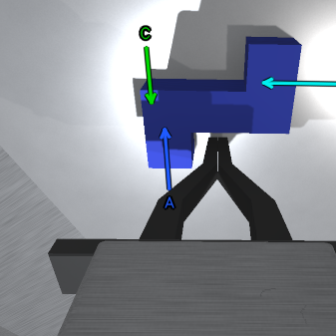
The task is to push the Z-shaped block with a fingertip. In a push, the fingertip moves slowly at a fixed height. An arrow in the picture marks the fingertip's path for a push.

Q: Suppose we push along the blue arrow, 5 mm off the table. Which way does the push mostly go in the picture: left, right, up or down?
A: up

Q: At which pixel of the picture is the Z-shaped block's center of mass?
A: (217, 105)

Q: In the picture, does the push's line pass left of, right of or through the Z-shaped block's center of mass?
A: Left of it

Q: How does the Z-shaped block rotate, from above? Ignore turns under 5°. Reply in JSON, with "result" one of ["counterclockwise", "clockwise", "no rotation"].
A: {"result": "clockwise"}
